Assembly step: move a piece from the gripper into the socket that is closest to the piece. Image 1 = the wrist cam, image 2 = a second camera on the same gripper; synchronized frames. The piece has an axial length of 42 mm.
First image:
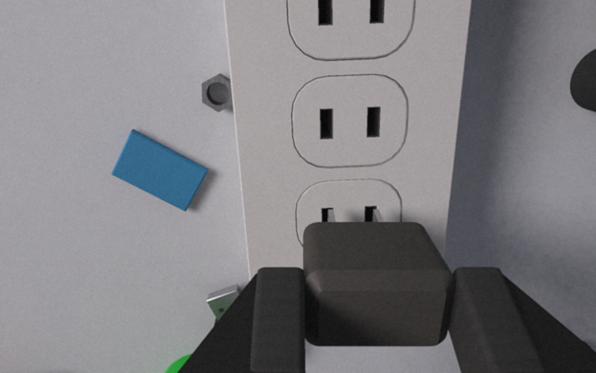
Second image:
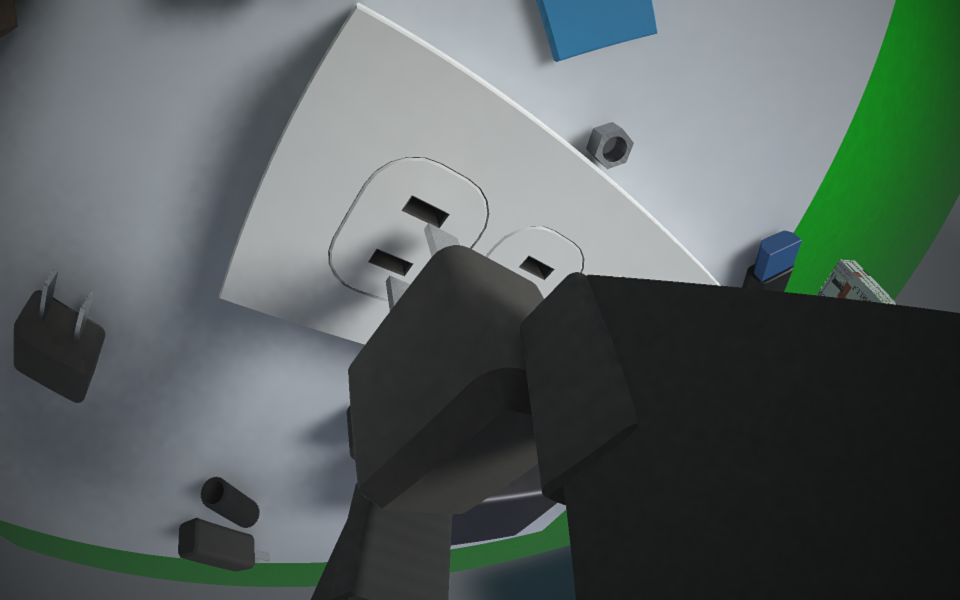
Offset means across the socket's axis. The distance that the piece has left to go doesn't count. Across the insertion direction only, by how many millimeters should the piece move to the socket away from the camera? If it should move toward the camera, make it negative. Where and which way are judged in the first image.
+2 mm

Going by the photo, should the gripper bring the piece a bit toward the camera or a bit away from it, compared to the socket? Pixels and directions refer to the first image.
A bit away from the camera, 2 mm.

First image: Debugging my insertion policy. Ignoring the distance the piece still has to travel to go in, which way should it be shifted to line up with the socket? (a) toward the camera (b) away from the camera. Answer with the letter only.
b

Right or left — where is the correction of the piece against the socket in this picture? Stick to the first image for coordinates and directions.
Left

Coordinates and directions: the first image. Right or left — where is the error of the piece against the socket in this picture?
Right

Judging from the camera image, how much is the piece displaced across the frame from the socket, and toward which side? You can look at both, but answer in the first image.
1 mm toward the right

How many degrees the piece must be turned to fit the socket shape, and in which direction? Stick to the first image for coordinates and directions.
2° counterclockwise
